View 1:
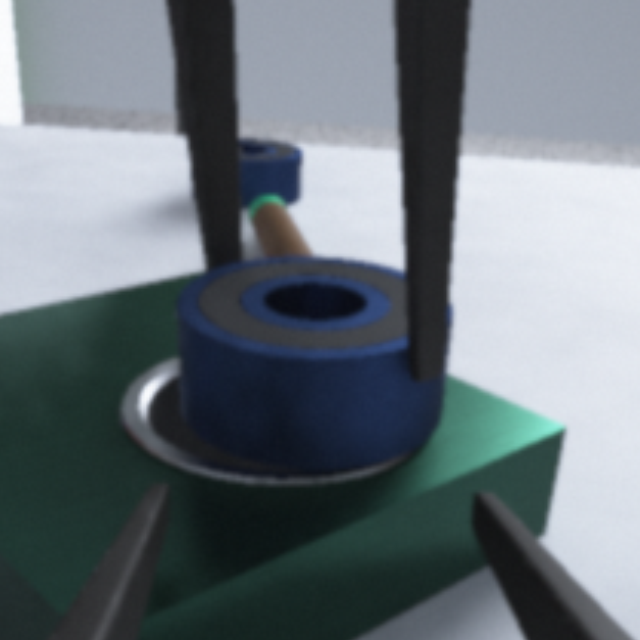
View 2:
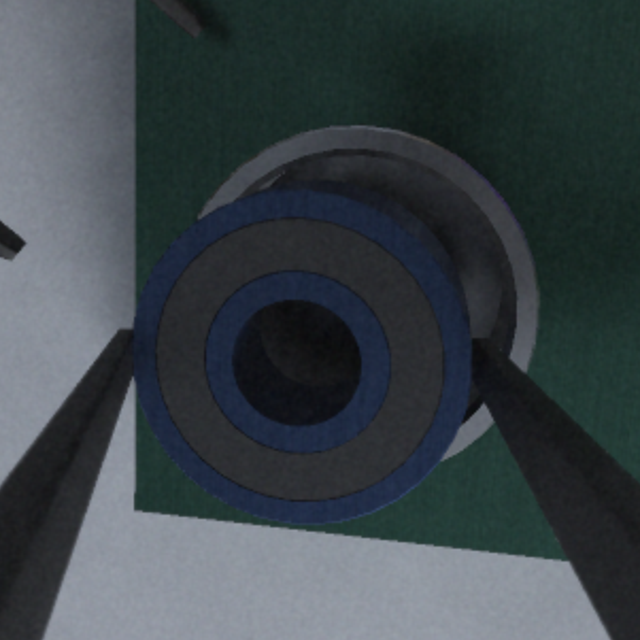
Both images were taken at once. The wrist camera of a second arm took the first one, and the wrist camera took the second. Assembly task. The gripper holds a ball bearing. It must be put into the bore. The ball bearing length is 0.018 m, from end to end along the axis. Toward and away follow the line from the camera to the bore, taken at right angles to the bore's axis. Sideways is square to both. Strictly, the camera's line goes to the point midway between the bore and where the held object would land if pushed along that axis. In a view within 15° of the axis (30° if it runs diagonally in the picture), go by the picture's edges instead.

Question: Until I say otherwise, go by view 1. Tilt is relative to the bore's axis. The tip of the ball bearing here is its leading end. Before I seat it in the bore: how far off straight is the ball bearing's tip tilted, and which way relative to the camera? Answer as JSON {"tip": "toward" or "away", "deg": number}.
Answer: {"tip": "away", "deg": 2}
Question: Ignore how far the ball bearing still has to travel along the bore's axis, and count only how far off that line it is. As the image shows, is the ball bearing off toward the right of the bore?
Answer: Yes
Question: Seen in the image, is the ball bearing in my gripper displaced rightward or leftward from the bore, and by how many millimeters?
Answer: Rightward, 5.6 mm
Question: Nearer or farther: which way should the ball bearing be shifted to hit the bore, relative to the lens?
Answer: Farther
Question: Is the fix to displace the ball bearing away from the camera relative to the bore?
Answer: Yes
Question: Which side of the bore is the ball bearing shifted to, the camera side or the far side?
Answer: The camera side, 1.6 mm.
